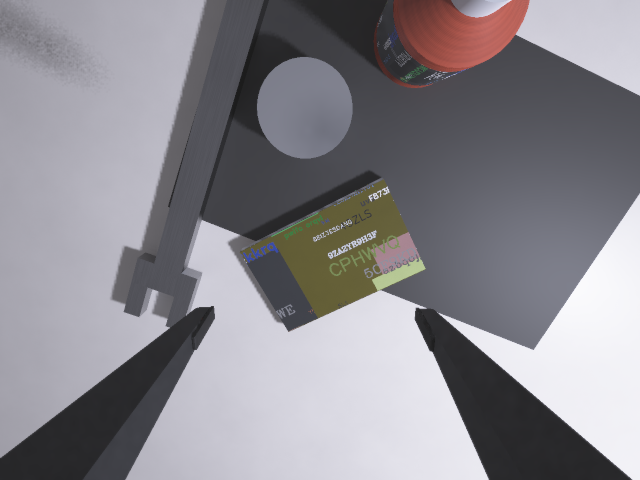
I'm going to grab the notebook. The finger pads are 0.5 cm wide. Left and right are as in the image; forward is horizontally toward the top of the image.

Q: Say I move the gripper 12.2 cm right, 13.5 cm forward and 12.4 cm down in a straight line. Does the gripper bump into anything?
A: Yes.
